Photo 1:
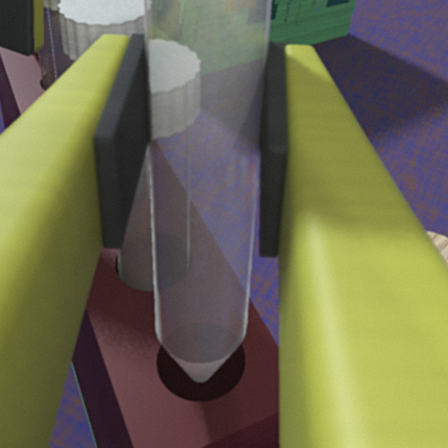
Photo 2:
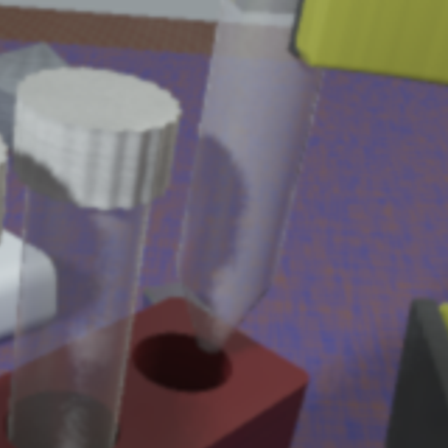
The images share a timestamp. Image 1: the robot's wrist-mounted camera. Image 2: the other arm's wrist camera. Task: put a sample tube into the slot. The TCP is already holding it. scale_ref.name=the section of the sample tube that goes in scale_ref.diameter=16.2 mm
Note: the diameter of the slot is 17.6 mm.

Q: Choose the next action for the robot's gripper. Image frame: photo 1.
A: Move the sample tube 4.8 mm farther from the camera. Then guide it straight in.
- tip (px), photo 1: [200, 372]
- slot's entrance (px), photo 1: [201, 359]
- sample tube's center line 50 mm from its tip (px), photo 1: [204, 167]
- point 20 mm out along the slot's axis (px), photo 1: [202, 291]
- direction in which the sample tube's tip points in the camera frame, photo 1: [-0.05, 0.85, 0.52]
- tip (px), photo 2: [210, 344]
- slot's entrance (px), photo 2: [182, 361]
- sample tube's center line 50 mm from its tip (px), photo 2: [268, 62]
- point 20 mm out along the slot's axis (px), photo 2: [201, 261]
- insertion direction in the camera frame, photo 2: [-0.16, 0.82, 0.55]
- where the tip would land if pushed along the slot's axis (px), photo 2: [207, 358]
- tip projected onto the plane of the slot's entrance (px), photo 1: [200, 381]
